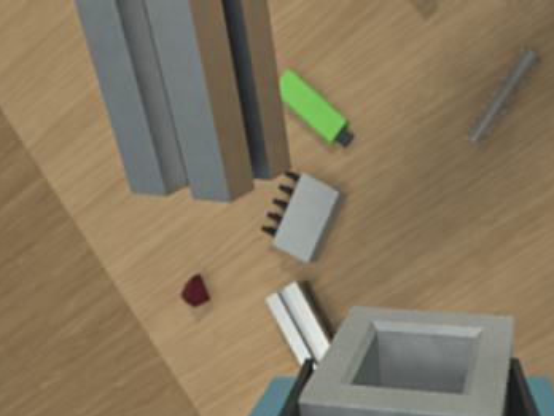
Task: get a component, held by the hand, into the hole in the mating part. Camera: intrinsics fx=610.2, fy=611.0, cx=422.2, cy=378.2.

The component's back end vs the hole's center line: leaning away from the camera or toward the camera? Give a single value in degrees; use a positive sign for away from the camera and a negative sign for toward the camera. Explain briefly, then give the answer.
Tip at [215, 180]
20 mm back along its center line: [188, 55]
If it were straight, that would be at [188, 55]
The difference has a component of 0.0 px away from the camera
At about 1.06 px/mm, that's 0.0 / 1.06 = 0.0 mm
Its back end leans asin(0.0 / 20) = 0° that way
So: 0

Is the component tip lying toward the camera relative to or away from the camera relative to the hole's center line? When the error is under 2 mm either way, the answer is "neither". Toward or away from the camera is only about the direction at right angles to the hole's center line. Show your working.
Tip at [215, 180], hole at [415, 354]
Gap along the axis ≈ 30.2 mm
Pushed straight in, it lands at [246, 327]
Its miss has a component of 46.9 px away from the camera
Scale that way ≈ 2.53 px/mm
Offset = 46.9 / 2.53 = 18.5 mm
So: away

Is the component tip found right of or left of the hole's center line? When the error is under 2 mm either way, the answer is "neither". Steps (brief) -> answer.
Tip at [215, 180], hole at [415, 354]
Gap along the axis ≈ 30.2 mm
Pushed straight in, it lands at [246, 327]
Its miss has a component of 163.6 px left
Scale that way ≈ 5.07 px/mm
Offset = 163.6 / 5.07 = 32.3 mm
So: left

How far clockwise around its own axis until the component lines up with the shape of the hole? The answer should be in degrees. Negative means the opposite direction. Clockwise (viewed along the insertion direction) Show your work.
Across its tip, its midline runs from [169, 176] to [263, 184]
Matched to the hole, that would run from [164, 178] to [267, 182]
So it's rolled about 9° clockwise
So: -9

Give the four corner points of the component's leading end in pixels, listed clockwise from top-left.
[131, 193], [202, 162], [291, 169], [230, 203]

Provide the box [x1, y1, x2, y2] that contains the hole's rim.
[348, 324, 475, 389]

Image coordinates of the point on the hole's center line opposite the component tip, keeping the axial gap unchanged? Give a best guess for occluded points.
[409, 196]

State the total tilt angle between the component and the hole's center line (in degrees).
0 deg
